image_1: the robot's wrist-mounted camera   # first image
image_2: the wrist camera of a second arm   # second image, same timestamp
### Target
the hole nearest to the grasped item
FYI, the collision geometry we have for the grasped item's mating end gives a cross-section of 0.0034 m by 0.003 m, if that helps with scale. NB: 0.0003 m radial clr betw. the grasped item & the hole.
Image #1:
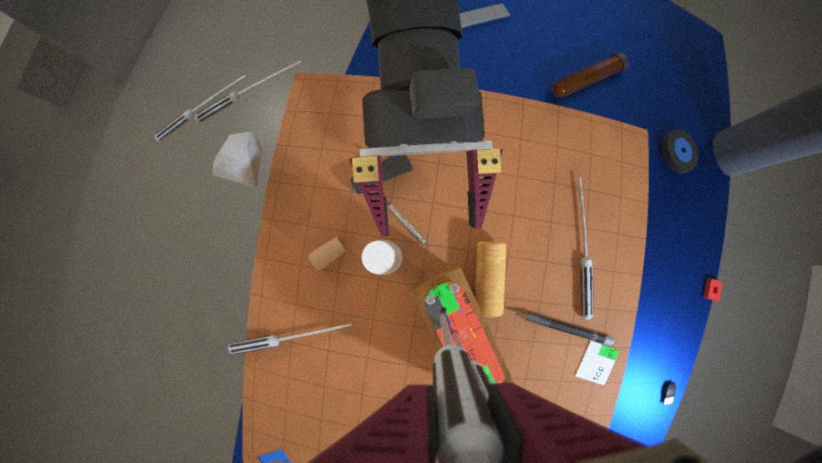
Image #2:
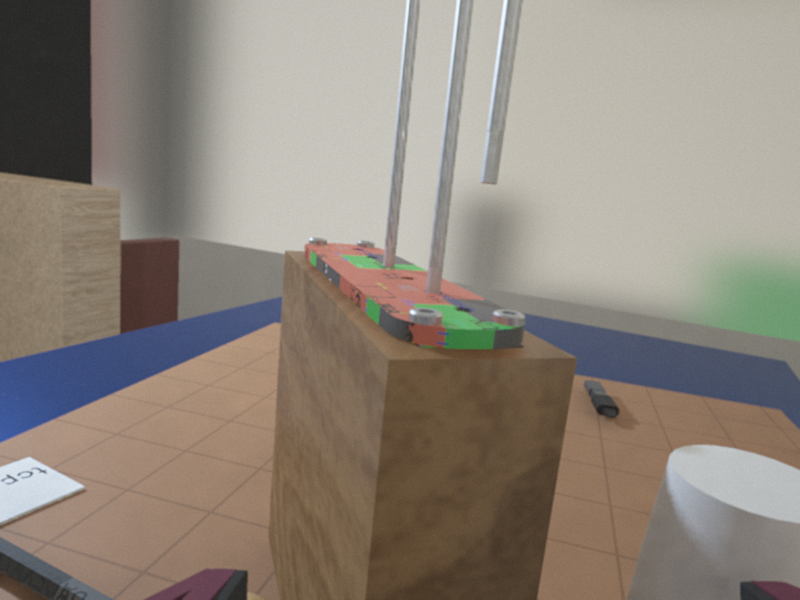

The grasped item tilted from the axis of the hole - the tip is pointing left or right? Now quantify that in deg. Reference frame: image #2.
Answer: Left, 1 degree
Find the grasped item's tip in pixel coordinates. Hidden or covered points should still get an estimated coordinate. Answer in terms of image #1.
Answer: [442, 316]
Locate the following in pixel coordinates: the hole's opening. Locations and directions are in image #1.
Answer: [443, 309]
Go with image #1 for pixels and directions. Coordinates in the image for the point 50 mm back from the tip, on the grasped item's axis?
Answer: [446, 336]
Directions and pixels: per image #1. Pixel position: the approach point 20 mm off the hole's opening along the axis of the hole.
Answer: [445, 314]
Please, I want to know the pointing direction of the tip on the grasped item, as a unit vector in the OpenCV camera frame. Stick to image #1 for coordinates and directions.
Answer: [0.05, 0.07, 1.00]
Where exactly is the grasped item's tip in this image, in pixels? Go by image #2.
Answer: [488, 183]
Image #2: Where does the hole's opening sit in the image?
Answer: [463, 309]
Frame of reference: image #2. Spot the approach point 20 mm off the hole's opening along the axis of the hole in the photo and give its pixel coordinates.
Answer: [476, 211]
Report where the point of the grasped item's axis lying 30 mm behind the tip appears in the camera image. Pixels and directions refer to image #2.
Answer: [510, 20]
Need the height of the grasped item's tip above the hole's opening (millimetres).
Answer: 26 mm
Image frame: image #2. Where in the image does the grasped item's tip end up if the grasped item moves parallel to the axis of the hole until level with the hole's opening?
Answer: [472, 310]
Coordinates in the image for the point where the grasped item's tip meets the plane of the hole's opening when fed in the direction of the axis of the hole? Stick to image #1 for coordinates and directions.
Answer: [440, 310]
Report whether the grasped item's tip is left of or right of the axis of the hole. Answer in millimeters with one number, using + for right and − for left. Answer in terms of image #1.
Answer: -2
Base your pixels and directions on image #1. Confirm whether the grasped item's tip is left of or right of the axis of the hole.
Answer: Left
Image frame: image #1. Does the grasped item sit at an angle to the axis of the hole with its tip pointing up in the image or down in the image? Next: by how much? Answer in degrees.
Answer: Up, 1 degree
